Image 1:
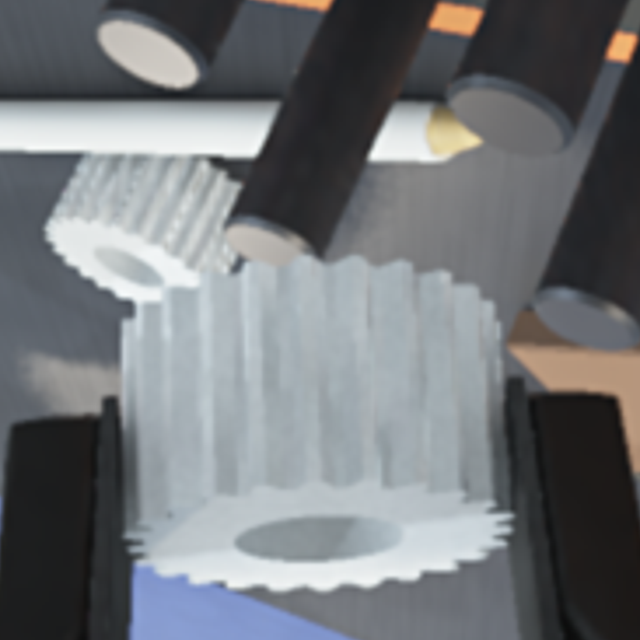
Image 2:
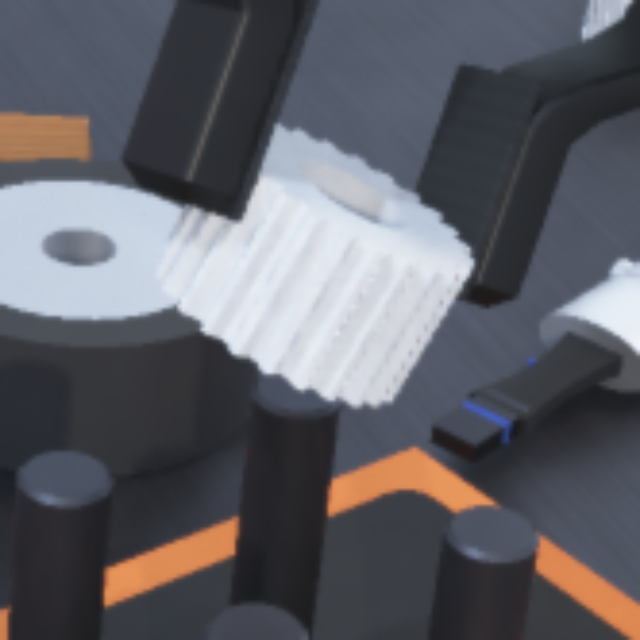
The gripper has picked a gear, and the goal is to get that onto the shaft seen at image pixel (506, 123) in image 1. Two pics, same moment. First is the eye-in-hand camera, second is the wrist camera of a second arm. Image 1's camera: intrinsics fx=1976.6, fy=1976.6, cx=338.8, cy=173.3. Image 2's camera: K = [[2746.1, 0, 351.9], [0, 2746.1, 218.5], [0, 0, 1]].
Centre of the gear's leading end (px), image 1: (310, 330)
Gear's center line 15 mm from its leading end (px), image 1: (319, 535)
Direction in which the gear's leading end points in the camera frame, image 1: [-0.05, -0.90, 0.44]
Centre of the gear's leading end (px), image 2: (275, 326)
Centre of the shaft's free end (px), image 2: (297, 389)
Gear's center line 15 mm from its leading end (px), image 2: (351, 197)
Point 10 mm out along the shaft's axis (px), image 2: (307, 306)
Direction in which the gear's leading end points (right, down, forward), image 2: [-0.49, 0.83, 0.27]
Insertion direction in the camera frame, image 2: [-0.11, 0.88, 0.47]
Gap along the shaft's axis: 15.3 mm
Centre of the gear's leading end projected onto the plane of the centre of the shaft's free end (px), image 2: (261, 458)
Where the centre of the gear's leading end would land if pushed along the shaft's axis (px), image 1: (389, 155)

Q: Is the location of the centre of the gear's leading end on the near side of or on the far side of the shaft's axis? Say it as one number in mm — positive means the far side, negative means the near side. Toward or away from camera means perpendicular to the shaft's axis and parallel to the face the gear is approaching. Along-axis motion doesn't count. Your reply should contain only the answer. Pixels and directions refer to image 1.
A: 12.2

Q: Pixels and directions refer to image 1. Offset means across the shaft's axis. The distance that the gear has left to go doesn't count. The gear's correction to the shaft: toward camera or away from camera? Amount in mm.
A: Toward camera, 12.2 mm.

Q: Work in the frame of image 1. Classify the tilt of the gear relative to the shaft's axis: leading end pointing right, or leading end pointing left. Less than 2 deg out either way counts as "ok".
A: Left

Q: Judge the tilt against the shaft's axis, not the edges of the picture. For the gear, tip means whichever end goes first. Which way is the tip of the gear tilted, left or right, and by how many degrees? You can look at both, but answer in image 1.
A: Left, 25 degrees
